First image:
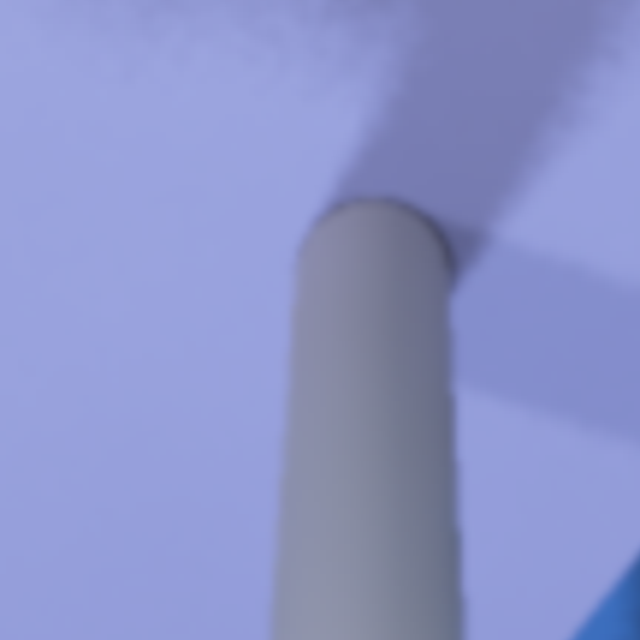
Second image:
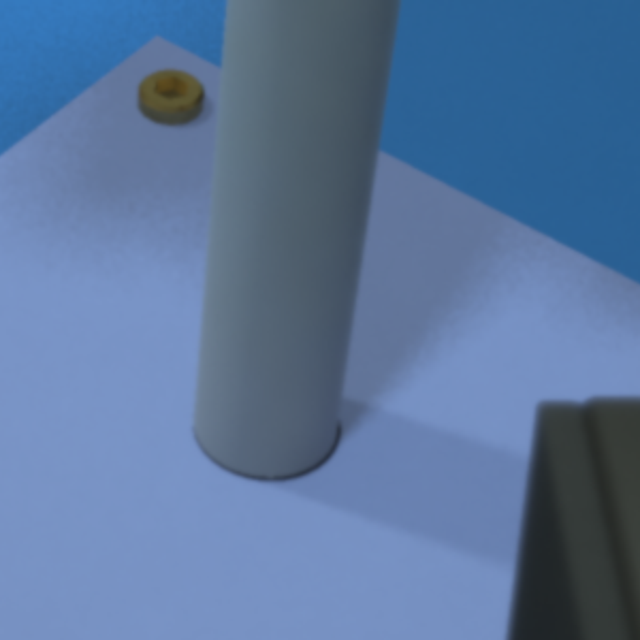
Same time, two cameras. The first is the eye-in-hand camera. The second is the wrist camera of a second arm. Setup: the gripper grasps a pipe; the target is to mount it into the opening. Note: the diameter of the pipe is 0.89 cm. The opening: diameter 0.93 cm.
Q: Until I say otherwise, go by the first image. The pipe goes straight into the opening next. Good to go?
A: Yes. It's lined up and straight, so push it straight in.
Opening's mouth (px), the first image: (374, 276)
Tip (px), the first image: (371, 278)
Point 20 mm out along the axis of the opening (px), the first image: (371, 424)
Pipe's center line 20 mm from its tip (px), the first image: (369, 423)
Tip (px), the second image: (264, 424)
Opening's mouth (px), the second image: (266, 426)
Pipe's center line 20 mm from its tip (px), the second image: (293, 175)
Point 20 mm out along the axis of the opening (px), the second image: (294, 179)
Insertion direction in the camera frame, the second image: [-0.02, 0.64, 0.77]
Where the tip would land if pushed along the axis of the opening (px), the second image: (264, 426)
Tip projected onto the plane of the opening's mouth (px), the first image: (371, 277)
